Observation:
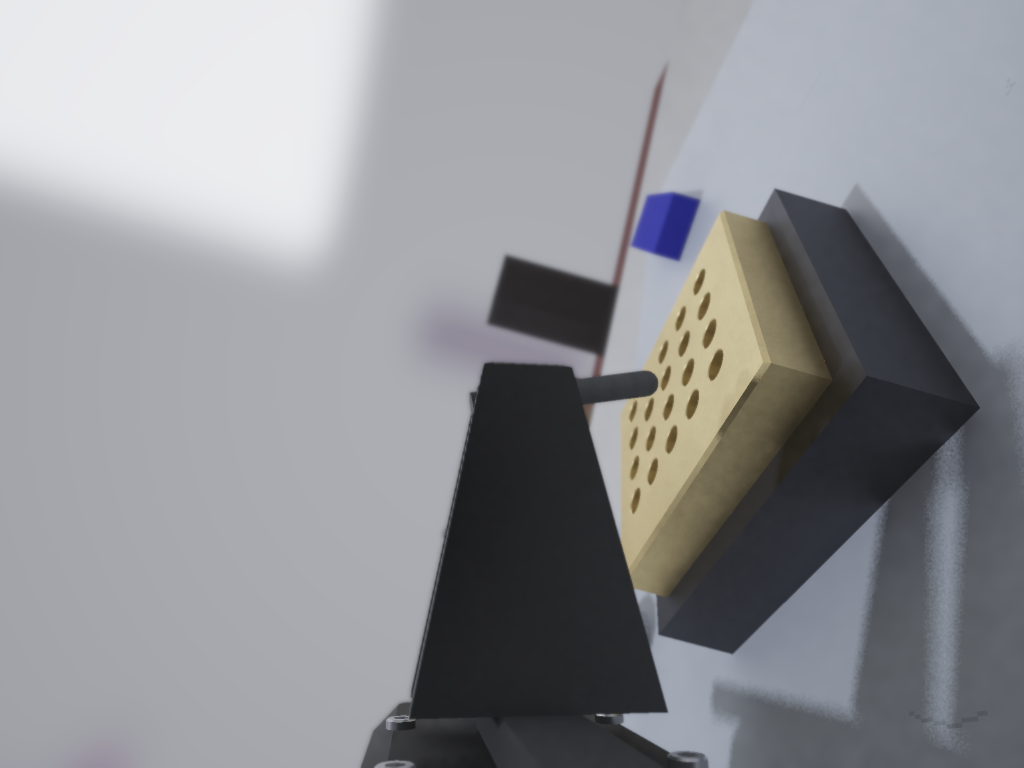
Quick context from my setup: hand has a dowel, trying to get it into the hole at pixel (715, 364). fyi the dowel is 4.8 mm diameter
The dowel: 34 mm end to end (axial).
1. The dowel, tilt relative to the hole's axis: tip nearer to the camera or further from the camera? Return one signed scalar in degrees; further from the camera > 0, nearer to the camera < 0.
+11
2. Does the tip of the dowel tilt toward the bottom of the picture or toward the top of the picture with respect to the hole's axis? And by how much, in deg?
21 deg up
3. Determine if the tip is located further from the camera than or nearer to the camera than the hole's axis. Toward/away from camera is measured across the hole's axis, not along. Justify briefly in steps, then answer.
Tip at (657, 381), hole at (715, 364)
Gap along the axis ≈ 14.2 mm
Pushed straight in, it lands at (731, 402)
Its miss has a component of 26.3 px nearer to the camera
Scale that way ≈ 1.94 px/mm
Offset = 26.3 / 1.94 = 13.6 mm
Final answer: nearer
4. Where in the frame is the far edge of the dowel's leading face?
(654, 381)
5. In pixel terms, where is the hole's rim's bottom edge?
(710, 380)
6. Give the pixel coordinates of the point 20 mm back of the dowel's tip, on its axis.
(550, 395)
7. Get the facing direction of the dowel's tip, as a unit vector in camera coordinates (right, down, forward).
[0.98, -0.12, 0.18]
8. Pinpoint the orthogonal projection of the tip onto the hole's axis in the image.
(648, 346)
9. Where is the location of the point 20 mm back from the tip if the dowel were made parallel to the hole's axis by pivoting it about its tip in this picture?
(551, 352)
